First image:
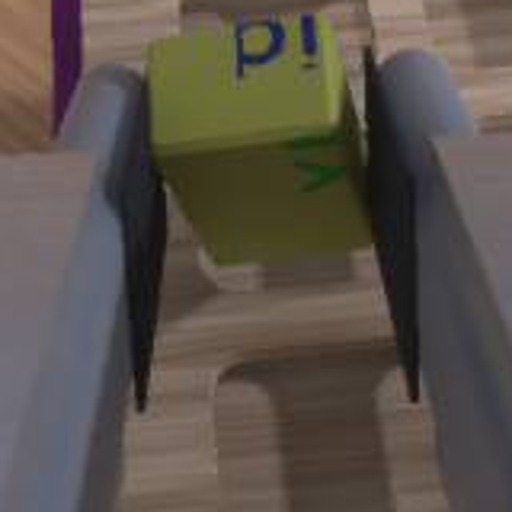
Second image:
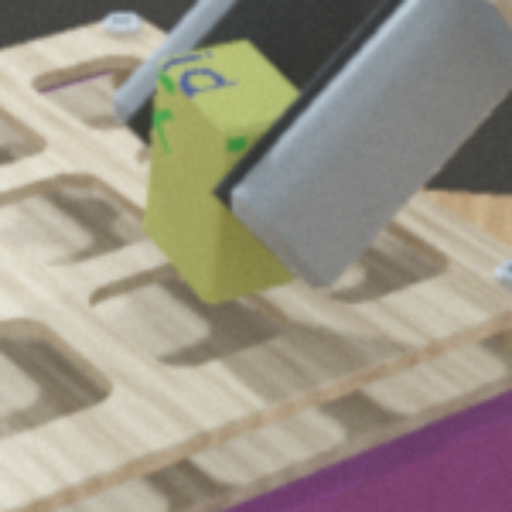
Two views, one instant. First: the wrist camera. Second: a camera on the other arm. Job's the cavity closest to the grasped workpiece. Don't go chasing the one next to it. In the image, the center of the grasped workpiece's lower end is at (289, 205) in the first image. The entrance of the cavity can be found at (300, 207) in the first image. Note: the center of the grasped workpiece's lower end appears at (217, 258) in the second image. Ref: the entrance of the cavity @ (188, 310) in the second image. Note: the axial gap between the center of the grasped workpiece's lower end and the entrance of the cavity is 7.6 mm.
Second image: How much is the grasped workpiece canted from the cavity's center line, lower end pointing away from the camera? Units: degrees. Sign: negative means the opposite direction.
7

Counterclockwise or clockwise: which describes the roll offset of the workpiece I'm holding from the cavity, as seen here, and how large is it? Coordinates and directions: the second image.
Clockwise, 4°.

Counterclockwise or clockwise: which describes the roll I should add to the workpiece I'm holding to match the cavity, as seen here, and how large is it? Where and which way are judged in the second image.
Counterclockwise, 4°.

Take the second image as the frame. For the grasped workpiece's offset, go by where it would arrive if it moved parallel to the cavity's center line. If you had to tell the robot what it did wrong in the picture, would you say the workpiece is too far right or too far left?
I'd say it's too far right.

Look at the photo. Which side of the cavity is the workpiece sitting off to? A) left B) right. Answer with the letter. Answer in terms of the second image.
B

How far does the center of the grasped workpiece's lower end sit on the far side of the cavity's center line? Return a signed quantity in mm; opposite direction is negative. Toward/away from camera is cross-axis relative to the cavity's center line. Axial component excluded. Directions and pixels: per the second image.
0.6
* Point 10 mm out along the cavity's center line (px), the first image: (300, 163)
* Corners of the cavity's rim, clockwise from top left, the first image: (189, 145), (392, 125), (422, 274), (201, 295)
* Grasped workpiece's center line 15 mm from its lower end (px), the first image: (263, 142)
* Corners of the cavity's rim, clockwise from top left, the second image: (75, 294), (200, 251), (303, 326), (175, 375)
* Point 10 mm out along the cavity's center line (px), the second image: (185, 246)
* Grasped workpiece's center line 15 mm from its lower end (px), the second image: (228, 166)
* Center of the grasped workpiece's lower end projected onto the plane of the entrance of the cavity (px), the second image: (218, 307)
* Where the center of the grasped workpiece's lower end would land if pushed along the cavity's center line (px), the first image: (290, 237)

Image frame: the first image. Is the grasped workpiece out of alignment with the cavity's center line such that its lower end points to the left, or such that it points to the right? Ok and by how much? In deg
10 deg right
